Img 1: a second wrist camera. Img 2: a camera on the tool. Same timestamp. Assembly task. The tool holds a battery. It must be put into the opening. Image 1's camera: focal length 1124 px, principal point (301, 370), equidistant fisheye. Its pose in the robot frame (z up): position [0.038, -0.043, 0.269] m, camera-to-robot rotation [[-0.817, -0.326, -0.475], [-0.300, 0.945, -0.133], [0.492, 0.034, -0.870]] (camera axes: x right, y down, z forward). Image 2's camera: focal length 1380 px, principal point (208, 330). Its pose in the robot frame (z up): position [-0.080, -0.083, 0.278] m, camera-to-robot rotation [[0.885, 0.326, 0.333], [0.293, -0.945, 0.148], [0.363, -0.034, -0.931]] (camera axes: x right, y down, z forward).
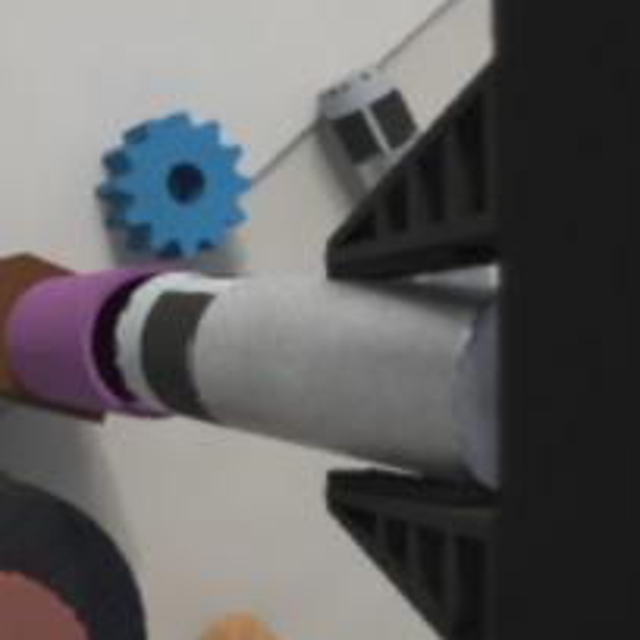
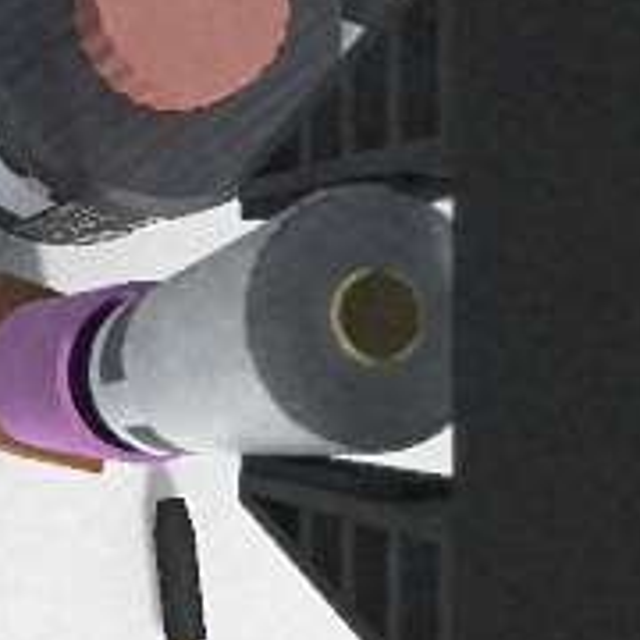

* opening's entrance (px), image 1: (155, 342)
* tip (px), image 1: (176, 342)
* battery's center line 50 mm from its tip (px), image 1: (397, 373)
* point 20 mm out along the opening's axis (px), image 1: (209, 343)
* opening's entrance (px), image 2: (146, 372)
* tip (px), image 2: (171, 372)
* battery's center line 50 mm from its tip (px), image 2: (293, 338)
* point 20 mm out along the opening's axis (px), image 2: (200, 371)
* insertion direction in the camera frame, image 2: [-0.36, 0.03, 0.93]
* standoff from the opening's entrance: 8.9 mm
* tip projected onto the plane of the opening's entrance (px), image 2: (148, 372)
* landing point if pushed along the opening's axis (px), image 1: (154, 342)
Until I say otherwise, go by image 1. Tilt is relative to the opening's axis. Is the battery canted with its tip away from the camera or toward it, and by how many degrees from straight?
Tip toward the camera, 7°
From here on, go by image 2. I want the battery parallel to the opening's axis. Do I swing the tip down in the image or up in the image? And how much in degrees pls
up, 3 degrees
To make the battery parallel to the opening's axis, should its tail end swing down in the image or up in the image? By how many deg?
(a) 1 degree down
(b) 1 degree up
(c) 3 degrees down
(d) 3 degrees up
c
